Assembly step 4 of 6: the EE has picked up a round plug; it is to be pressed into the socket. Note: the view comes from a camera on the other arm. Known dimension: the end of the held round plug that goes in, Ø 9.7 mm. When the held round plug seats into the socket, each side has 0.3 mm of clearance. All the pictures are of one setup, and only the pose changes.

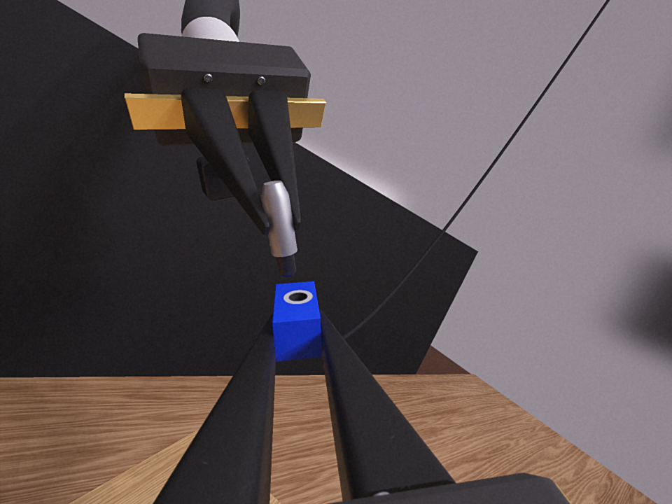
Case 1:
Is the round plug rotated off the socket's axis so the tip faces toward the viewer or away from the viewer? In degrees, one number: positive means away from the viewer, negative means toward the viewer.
2
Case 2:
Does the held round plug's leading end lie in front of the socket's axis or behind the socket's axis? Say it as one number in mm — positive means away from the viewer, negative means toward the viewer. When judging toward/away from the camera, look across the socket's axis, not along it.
13.4
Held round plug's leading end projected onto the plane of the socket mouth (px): (289, 286)

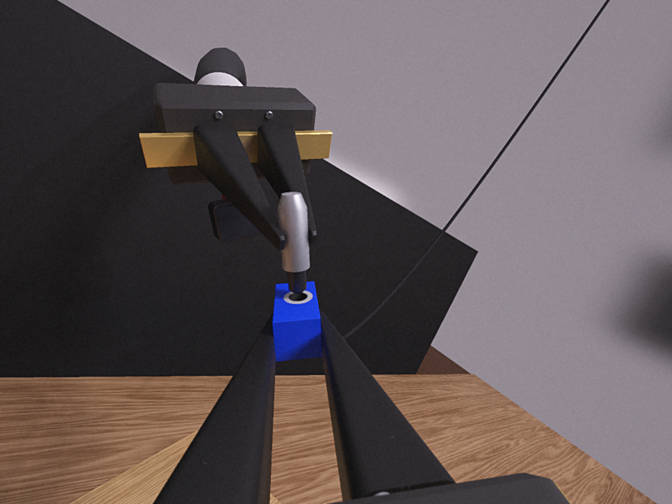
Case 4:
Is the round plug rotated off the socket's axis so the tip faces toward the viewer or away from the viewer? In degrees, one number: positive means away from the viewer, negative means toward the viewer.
0
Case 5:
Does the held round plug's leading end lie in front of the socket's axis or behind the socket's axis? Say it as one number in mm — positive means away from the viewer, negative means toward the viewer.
0.0
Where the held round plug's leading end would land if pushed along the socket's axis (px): (298, 296)

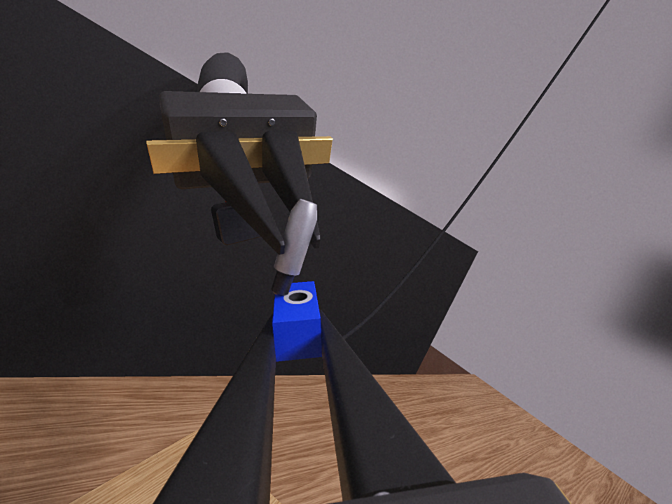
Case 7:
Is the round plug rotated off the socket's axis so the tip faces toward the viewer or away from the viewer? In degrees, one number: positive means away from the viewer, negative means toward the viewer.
-5
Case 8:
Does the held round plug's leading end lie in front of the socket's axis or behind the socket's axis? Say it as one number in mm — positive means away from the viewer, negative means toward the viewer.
3.4
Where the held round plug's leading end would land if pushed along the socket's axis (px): (279, 295)

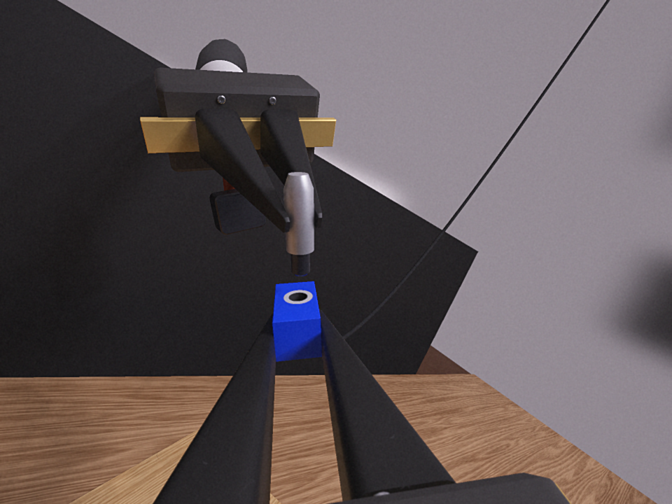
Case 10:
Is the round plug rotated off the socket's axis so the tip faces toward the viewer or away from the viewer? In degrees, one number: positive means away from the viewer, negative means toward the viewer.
4
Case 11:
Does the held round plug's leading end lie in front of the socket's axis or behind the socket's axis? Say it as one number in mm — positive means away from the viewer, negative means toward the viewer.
0.5
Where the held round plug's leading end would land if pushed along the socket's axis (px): (302, 296)
